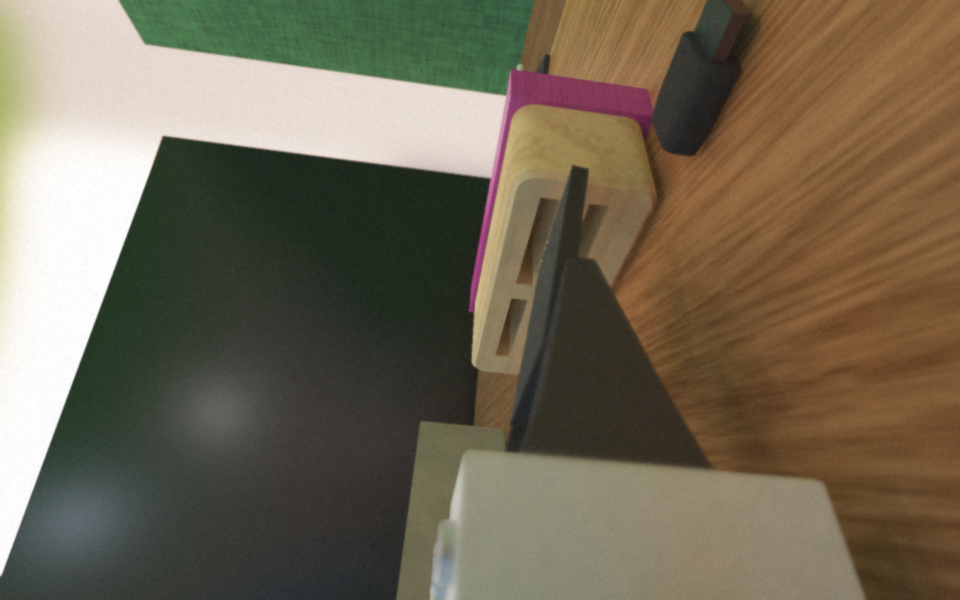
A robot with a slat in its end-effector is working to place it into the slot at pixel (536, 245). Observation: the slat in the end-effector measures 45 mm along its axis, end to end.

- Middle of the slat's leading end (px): [561, 222]
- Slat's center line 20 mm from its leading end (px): [551, 287]
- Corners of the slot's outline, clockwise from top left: [540, 197], [561, 200], [533, 285], [515, 283]
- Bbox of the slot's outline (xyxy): [515, 197, 561, 285]
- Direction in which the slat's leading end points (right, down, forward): [0.21, -0.77, 0.61]
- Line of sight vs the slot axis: 46 degrees
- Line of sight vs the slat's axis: 43 degrees
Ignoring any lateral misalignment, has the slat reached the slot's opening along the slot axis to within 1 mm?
No
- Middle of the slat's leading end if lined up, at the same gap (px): [537, 279]
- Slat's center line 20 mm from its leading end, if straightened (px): [566, 289]
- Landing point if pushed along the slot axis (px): [559, 187]
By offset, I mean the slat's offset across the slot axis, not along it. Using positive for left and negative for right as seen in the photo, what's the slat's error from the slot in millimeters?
-6.7 mm
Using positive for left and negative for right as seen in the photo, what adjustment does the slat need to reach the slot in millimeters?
+6.7 mm
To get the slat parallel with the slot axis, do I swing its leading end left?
Yes
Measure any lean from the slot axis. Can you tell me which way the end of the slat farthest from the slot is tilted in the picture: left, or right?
Left
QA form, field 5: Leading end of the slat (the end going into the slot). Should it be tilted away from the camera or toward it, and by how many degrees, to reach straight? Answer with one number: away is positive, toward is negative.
-2°
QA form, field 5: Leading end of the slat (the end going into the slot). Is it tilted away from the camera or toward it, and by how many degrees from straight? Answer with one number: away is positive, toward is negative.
2°
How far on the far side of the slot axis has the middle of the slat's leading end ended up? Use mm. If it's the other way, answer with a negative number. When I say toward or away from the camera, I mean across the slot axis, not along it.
-20.0
